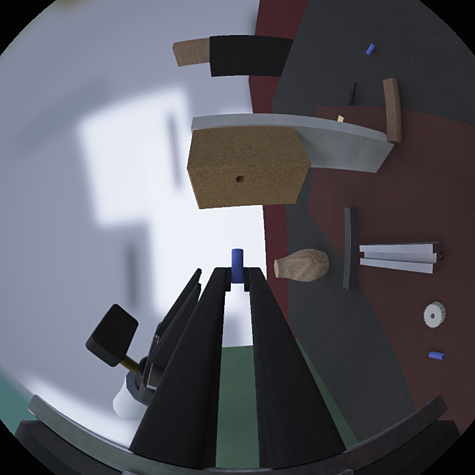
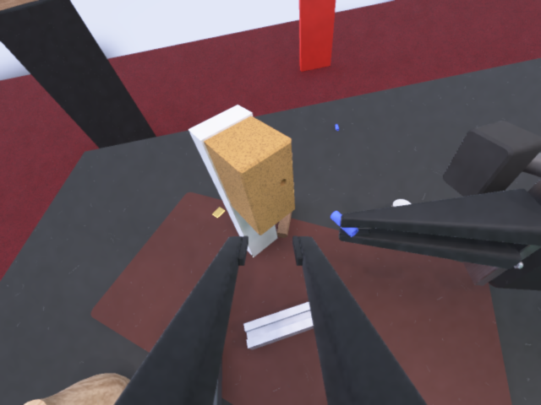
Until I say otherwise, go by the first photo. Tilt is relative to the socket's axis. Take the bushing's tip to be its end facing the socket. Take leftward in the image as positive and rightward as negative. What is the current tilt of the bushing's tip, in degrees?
-5°

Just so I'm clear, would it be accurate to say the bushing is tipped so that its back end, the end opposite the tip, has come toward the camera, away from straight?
No

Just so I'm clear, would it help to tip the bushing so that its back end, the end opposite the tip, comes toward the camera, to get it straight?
Yes

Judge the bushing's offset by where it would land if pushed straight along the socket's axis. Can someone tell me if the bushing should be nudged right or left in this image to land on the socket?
It should be nudged right.

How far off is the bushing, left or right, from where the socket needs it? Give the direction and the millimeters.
6.1 mm left
